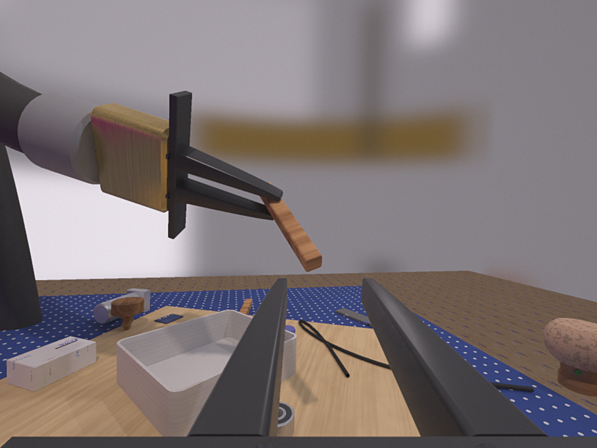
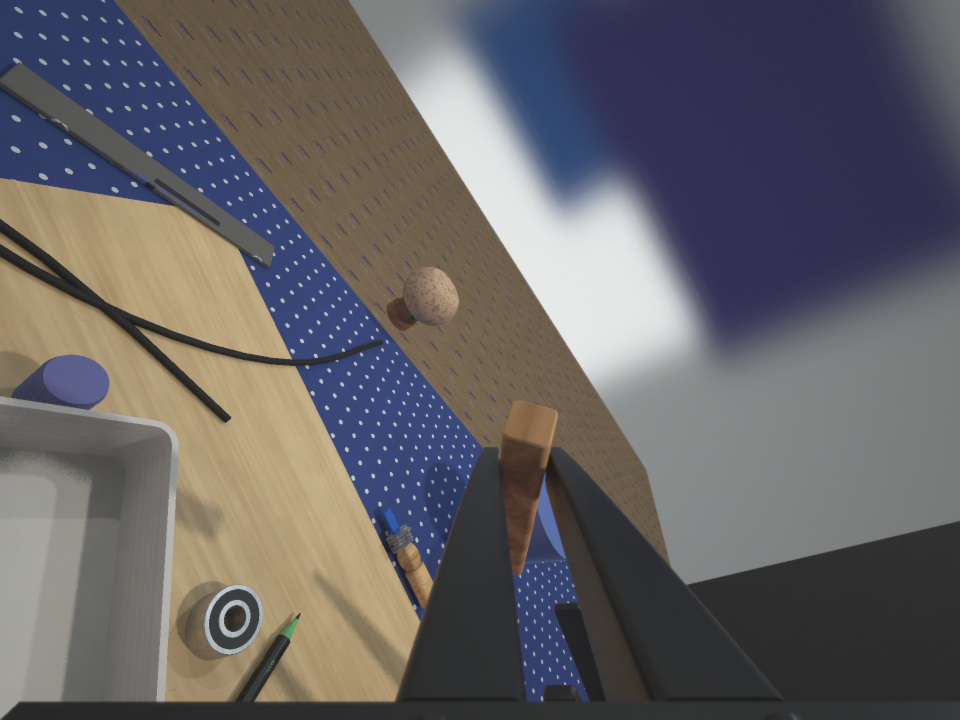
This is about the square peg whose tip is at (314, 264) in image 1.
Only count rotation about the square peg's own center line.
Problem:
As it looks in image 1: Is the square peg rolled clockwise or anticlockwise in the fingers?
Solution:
anticlockwise
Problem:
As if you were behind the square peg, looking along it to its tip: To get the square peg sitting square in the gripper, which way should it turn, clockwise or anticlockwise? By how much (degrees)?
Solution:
anticlockwise, 18 degrees
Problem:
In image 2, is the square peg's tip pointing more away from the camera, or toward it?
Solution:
away
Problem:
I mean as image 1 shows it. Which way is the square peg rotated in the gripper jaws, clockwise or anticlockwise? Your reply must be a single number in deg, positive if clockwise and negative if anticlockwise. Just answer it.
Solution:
-18
